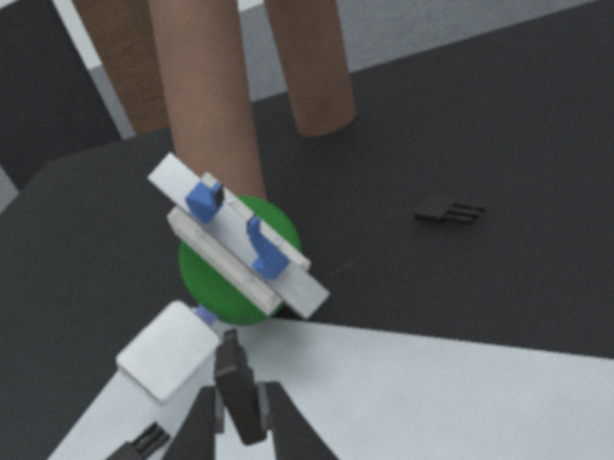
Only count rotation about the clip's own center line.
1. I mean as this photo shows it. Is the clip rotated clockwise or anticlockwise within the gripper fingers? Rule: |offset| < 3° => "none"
anticlockwise

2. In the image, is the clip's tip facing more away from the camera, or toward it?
away

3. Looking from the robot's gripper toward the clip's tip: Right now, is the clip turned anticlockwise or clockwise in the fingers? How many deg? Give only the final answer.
anticlockwise, 18°

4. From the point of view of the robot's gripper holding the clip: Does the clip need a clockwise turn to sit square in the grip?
yes

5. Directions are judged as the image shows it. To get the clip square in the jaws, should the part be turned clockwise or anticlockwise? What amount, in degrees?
clockwise, 18°
